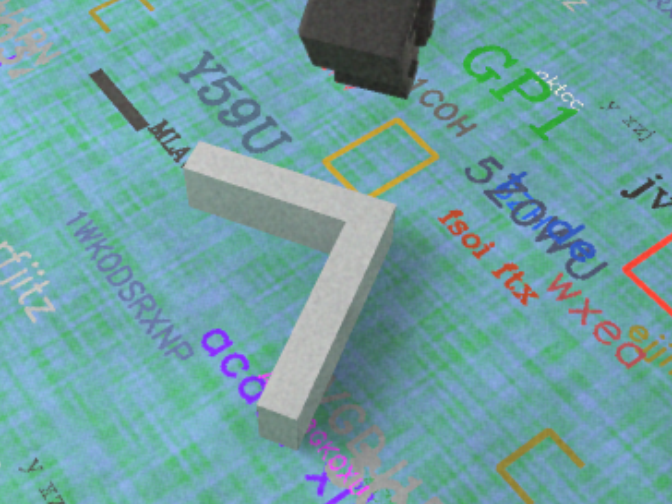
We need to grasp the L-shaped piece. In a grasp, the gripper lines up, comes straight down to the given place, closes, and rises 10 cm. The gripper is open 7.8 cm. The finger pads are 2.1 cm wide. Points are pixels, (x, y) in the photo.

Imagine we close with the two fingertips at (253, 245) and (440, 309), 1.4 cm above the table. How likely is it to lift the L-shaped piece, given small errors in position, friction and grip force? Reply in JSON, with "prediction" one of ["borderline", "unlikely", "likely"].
{"prediction": "likely"}
